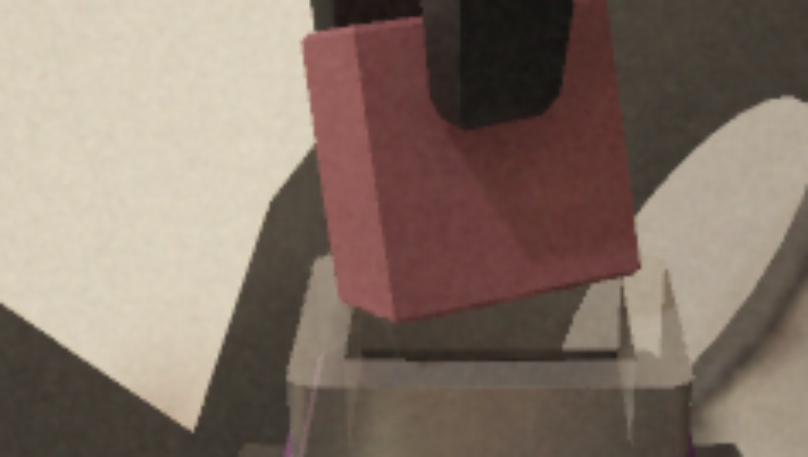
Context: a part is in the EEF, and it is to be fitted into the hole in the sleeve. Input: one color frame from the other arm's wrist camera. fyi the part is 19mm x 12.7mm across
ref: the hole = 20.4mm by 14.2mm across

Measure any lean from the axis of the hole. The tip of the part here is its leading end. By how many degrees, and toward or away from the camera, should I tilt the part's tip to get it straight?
16 degrees, away from the camera.
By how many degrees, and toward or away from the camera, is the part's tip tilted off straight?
16 degrees, toward the camera.
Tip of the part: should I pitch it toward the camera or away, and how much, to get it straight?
Away, 16°
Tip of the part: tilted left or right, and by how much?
Right by 8°
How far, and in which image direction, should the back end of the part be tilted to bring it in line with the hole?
8° to the right
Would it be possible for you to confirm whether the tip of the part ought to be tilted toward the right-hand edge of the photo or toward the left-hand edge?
It ought to be tilted toward the left-hand edge.
